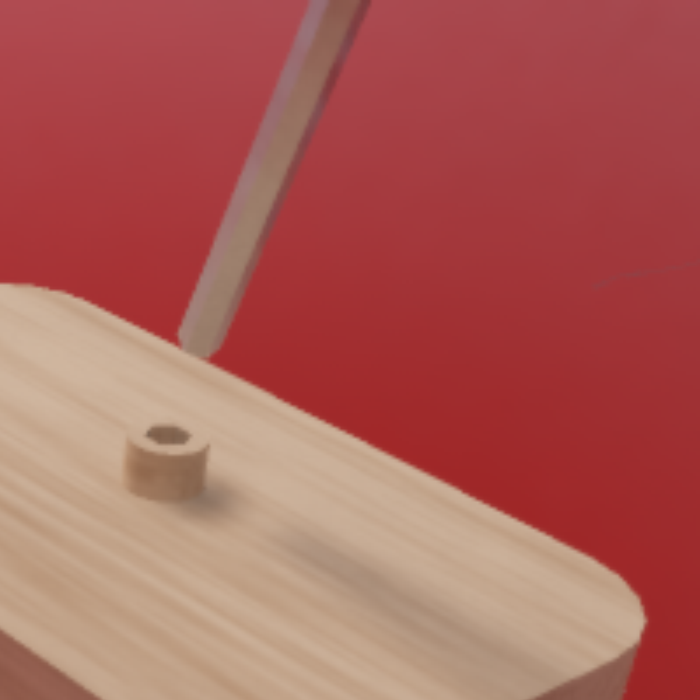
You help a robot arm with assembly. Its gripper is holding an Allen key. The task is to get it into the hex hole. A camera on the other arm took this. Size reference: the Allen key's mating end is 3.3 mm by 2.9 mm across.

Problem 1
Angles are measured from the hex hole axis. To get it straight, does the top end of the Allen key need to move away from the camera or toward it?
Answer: Away
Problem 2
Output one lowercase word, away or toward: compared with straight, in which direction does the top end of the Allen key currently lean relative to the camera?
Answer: toward
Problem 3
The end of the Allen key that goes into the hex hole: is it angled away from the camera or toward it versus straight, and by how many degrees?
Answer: Away from the camera, 28°
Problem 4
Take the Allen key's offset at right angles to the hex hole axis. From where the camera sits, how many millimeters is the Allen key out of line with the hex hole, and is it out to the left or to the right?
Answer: 1 mm, to the right
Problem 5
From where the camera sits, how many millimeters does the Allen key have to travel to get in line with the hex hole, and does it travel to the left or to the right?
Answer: 1 mm, to the left
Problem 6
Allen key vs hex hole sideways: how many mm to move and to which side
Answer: 1 mm, left
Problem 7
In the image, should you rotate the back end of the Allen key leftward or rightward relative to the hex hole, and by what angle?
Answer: Leftward, 10°
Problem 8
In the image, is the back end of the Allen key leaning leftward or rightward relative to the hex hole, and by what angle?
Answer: Rightward, 10°
